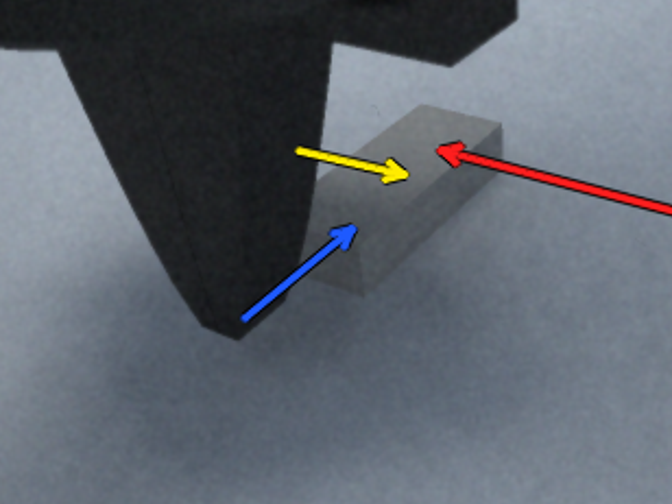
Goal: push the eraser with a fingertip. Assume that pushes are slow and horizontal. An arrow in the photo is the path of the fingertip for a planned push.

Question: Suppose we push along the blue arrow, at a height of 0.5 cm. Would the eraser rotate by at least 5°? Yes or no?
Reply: No
